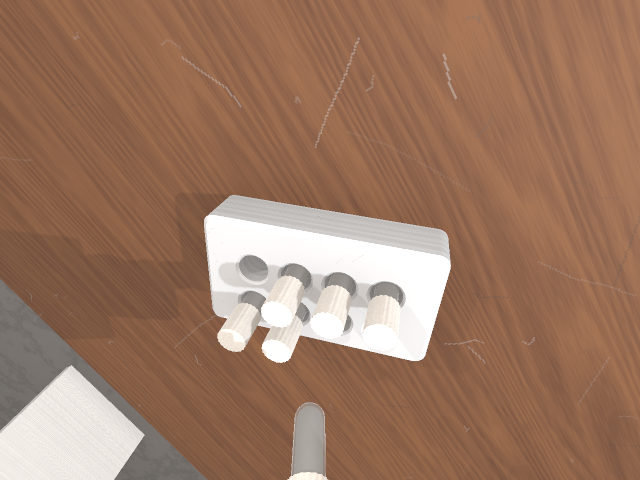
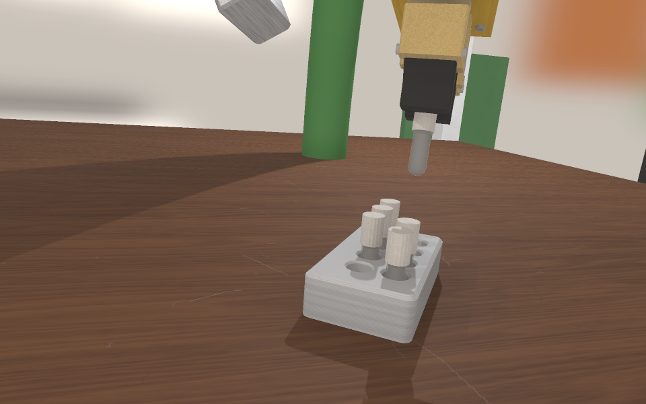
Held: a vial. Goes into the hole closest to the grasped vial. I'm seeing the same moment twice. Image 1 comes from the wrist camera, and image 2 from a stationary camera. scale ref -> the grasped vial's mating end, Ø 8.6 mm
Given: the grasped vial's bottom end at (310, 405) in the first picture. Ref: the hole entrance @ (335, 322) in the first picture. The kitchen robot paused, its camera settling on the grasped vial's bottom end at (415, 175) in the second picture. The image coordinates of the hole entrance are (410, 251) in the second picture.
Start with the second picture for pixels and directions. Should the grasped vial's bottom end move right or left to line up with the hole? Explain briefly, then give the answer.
Tip at (415, 175), hole at (410, 251)
Gap along the axis ≈ 38.9 mm
Pushed straight in, it lands at (406, 250)
Its miss has a component of 4.1 px left
Scale that way ≈ 2.0 px/mm
Offset = 4.1 / 2.0 = 2.0 mm
Answer: right
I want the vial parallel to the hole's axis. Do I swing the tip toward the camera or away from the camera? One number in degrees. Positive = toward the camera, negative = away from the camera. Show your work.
If it were straight, the vial would be seen about 80° from end-on
It's seen about 94° from end-on
Its tail end leans 94 - 80 = 14° away from the camera, so its tip points toward the camera
Answer: -14
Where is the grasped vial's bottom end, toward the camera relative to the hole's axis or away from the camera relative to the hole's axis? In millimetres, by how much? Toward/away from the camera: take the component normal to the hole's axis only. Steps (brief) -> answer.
The second picture: tip at (415, 175), hole at (410, 251)
The first picture: tip at (310, 405), hole at (335, 322)
Let g be the gap along the axis, d the offset away from the second picture's camera, and s the offset to the right in the second picture
s ≈ -2.1 mm
In the second picture it looks 36.9 mm out along the axis: 0.94 g + 0.33 d = 36.9
In the first picture it looks 0.1 mm across the axis (right is positive): 0.96 d + 0.29 s = 0.1
Solving: g = 39.0 mm, d = 0.7 mm
Answer: away, 0.7 mm
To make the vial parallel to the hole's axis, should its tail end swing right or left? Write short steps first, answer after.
Tip at (415, 175)
30 mm back along its center line: (425, 114)
If it were straight, that would be at (423, 113)
The difference has a component of 2.1 px right
At about 2.13 px/mm, that's 2.1 / 2.13 = 1.0 mm
Its tail end leans asin(1.0 / 30) = 2° that way, so its tip points left
Answer: left
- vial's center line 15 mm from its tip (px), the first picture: (308, 456)
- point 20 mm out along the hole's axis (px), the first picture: (323, 361)
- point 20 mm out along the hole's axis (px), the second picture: (415, 213)
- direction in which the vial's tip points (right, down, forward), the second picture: [-0.16, 0.99, 0.02]
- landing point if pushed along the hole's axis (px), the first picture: (337, 318)
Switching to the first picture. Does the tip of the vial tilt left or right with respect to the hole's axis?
left
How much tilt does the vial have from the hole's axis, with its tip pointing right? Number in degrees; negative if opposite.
-14
